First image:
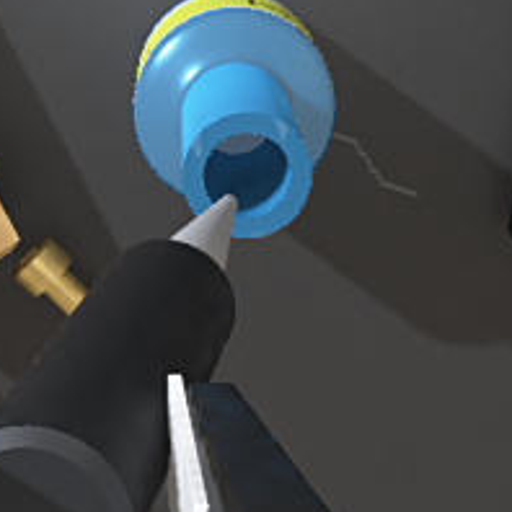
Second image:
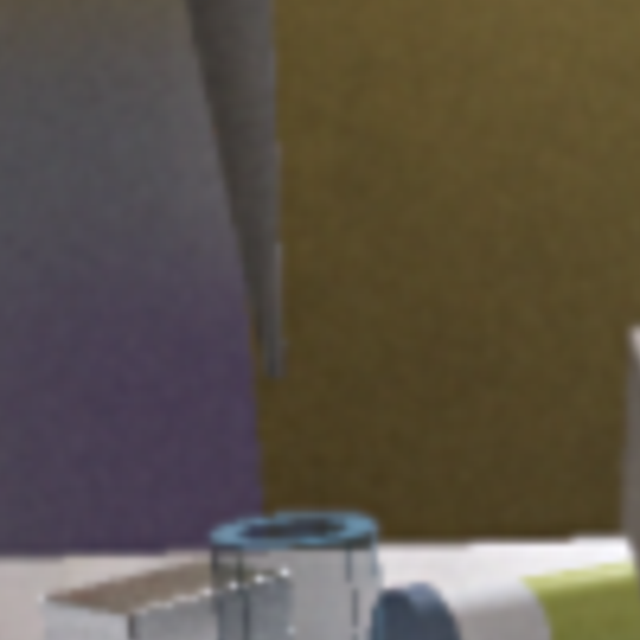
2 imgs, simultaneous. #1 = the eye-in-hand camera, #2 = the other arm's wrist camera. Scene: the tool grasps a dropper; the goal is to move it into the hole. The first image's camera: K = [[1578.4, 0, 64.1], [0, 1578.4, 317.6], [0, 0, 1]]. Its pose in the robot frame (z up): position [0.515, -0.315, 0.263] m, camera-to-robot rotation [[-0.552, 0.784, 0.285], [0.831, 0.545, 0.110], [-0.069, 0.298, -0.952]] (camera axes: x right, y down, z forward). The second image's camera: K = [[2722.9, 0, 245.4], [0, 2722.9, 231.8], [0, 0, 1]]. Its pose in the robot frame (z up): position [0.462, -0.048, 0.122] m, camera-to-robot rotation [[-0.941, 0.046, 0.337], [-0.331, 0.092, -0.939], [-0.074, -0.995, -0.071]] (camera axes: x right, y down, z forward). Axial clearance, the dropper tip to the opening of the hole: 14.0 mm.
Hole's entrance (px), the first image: (246, 176)
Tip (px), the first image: (229, 202)
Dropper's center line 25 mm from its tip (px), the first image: (193, 261)
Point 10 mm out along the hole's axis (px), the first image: (250, 194)
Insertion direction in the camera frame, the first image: [0.07, -0.30, 0.95]
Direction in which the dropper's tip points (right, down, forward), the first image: [0.24, -0.30, 0.93]
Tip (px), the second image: (275, 378)
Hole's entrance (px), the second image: (293, 529)
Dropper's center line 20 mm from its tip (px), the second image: (249, 167)
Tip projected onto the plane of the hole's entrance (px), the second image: (285, 525)
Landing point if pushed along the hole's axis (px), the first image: (225, 176)
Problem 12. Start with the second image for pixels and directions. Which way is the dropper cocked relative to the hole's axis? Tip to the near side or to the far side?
Near side
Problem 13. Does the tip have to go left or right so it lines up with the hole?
Right
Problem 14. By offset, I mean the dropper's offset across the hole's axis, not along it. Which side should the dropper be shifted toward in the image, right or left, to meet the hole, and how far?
Right, 0.6 mm
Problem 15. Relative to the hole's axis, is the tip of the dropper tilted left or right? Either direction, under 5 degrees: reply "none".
none
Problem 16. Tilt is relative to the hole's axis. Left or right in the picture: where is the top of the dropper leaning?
Left
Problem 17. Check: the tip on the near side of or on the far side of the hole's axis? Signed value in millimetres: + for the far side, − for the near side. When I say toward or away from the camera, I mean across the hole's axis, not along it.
2.4
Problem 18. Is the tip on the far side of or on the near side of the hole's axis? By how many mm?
2.4 mm to the far side
